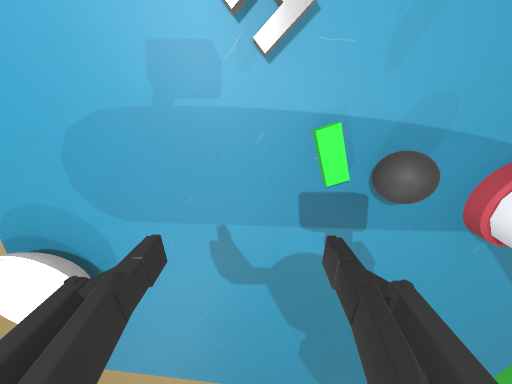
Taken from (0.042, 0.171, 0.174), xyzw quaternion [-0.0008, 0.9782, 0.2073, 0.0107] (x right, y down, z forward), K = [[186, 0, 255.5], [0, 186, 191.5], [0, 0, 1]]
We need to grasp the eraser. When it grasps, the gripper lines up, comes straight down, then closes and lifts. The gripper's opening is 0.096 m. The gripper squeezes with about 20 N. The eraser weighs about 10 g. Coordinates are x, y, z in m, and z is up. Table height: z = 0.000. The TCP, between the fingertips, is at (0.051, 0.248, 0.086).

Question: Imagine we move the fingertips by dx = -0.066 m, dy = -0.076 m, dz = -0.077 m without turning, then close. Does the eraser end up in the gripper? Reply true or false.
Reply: false

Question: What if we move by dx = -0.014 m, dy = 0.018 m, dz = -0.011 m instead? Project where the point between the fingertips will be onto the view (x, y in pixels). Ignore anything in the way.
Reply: (266, 258)
